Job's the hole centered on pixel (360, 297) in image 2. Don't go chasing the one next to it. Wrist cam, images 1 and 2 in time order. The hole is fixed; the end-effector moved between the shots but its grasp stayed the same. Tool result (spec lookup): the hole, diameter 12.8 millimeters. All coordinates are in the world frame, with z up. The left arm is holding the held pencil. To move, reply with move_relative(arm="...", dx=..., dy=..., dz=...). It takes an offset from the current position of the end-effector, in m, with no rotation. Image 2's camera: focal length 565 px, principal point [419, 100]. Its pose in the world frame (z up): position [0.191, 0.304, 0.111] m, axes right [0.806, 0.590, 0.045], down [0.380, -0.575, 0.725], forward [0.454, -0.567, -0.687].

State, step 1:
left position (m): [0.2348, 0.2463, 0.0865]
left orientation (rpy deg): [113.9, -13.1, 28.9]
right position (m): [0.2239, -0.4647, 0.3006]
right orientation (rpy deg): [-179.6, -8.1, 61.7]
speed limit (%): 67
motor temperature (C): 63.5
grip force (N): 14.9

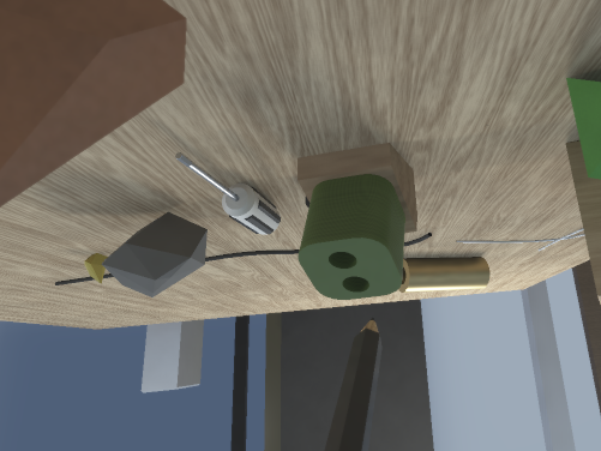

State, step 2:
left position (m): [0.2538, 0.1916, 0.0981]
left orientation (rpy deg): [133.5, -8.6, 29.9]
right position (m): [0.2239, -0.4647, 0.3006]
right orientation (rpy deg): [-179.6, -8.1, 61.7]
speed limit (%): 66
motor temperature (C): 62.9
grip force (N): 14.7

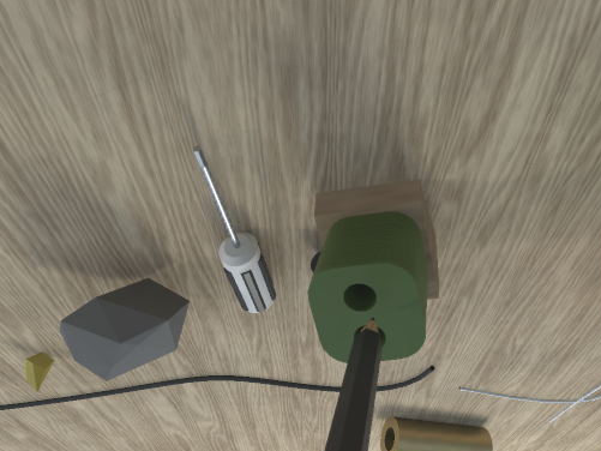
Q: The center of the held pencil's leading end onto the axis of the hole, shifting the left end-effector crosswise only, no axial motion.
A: move_relative(arm="left", dx=-0.0071, dy=0.0010, dz=-0.0031)
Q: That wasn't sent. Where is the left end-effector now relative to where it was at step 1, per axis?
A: [0.0190, -0.0547, 0.0116]
